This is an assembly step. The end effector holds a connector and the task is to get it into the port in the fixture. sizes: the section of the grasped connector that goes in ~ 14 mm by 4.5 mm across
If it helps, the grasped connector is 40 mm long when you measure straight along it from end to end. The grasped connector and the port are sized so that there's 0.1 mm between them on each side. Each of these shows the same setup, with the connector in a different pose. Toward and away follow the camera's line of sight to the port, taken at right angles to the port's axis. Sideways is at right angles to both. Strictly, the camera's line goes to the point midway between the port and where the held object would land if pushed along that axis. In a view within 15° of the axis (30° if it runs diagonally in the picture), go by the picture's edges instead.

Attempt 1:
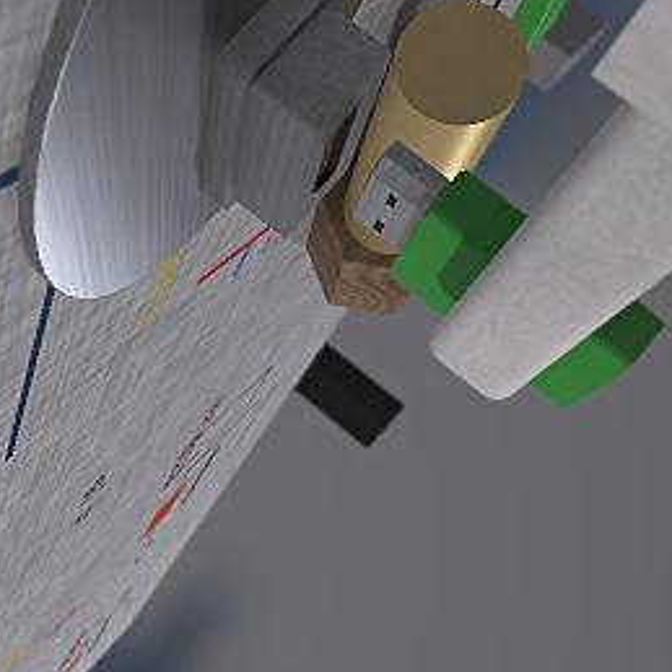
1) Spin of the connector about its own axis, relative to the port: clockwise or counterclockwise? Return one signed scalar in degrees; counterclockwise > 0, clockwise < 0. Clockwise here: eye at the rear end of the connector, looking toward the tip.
0
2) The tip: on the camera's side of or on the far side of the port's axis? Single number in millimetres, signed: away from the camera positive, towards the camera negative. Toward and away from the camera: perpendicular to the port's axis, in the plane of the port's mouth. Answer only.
0
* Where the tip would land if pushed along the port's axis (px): [333, 154]

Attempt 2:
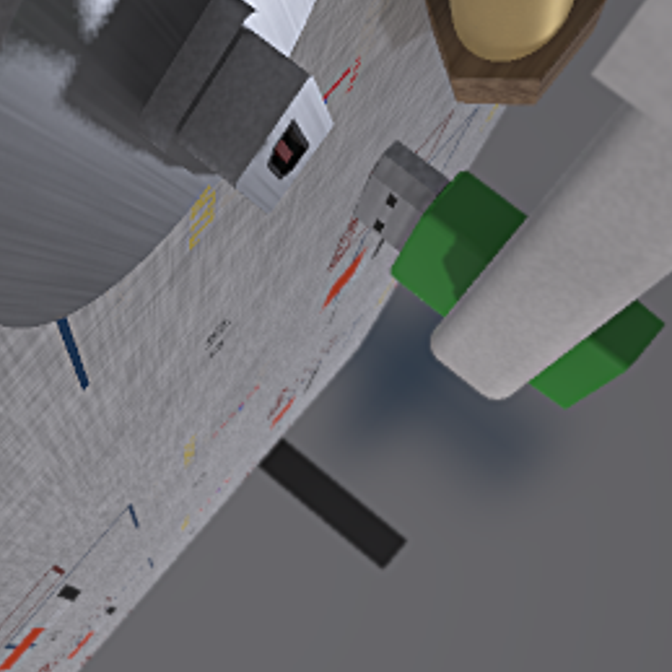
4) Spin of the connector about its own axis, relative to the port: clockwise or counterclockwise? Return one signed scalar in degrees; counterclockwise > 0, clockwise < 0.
-29
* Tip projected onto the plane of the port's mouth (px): [303, 131]

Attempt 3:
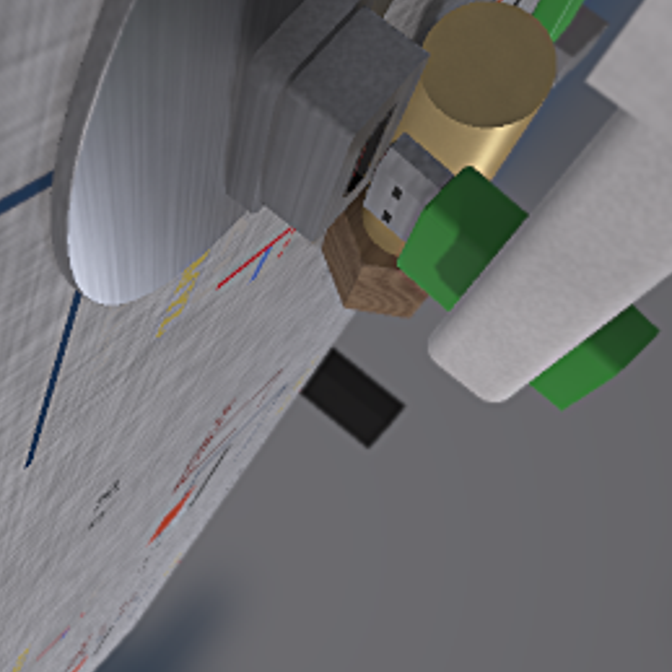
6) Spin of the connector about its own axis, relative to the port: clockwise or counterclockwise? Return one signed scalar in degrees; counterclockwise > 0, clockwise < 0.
4
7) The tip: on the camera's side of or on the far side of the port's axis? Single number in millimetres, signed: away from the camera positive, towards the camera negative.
3
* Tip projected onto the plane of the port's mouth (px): [366, 163]

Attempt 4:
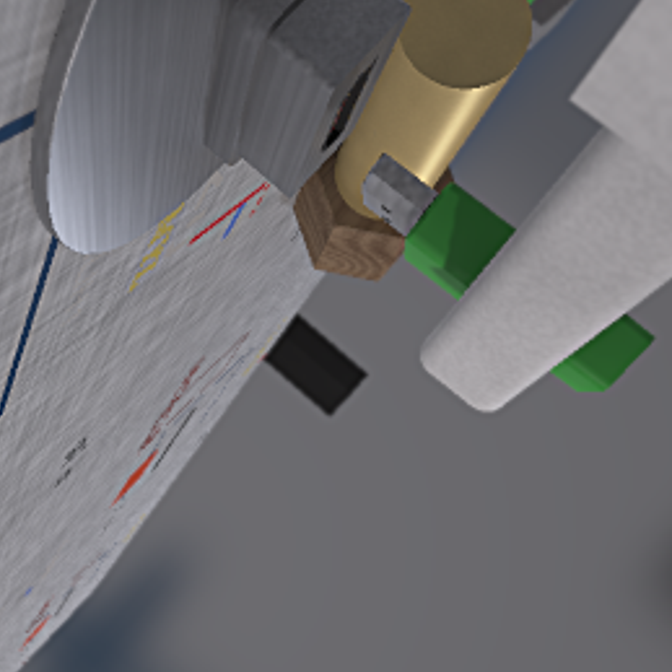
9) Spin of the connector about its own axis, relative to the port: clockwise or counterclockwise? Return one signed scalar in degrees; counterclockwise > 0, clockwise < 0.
25
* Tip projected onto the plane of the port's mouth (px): [324, 139]

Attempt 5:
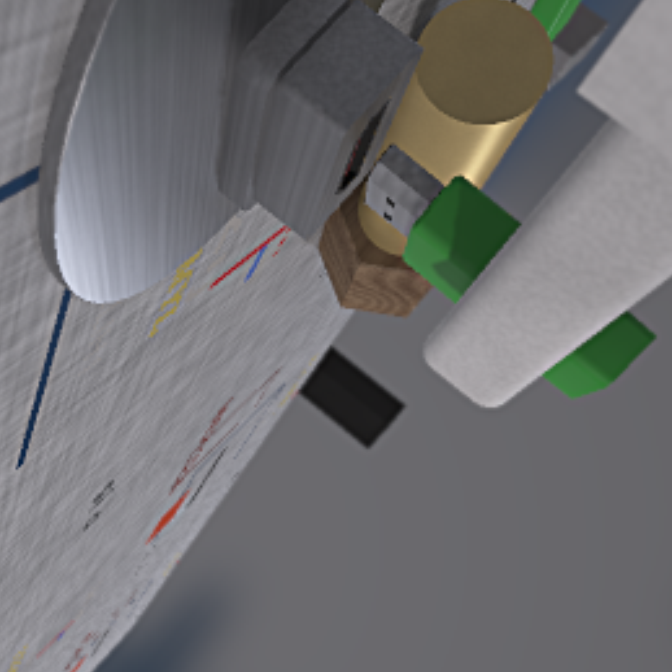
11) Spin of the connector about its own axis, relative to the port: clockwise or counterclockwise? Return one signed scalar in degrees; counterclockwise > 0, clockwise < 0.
18
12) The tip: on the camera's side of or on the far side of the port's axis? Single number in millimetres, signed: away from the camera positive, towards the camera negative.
4
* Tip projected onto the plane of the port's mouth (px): [359, 162]
